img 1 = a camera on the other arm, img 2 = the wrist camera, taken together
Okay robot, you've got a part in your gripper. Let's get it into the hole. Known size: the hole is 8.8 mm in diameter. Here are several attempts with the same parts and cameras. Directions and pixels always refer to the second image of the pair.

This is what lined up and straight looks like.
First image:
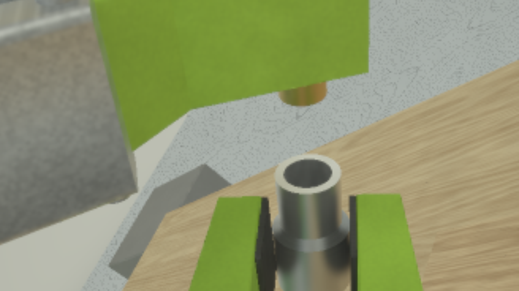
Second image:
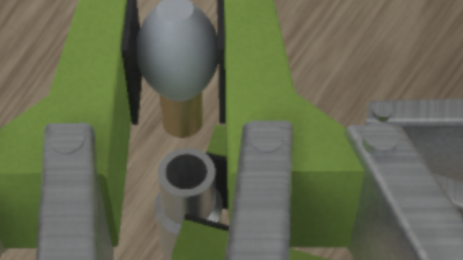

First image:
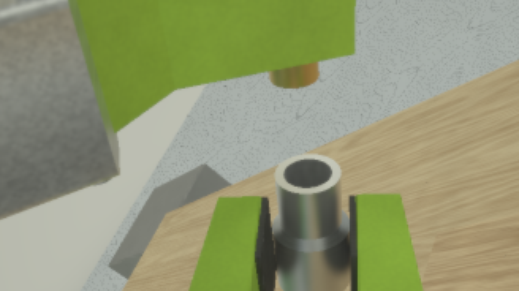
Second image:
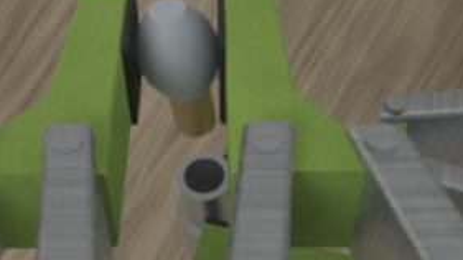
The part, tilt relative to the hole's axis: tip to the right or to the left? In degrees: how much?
4° right
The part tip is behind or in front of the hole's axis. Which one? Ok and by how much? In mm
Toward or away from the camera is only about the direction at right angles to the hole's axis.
1.3 mm in front
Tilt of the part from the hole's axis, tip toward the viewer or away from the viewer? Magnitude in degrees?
1° toward
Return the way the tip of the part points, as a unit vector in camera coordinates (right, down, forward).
[0.18, 0.76, 0.63]
